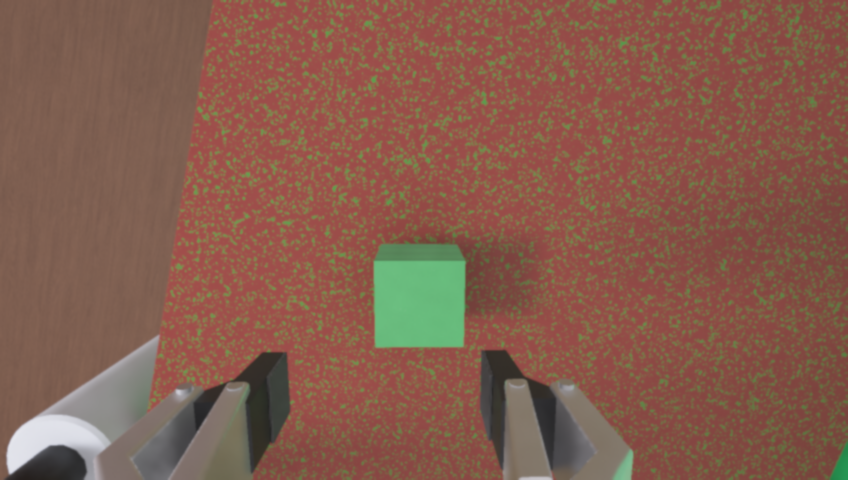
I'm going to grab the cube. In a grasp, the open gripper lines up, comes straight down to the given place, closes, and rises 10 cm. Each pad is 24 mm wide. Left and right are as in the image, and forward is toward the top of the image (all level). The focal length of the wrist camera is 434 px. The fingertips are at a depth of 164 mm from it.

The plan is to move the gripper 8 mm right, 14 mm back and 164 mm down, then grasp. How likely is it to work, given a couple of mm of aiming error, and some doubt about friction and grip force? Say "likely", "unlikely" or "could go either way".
could go either way
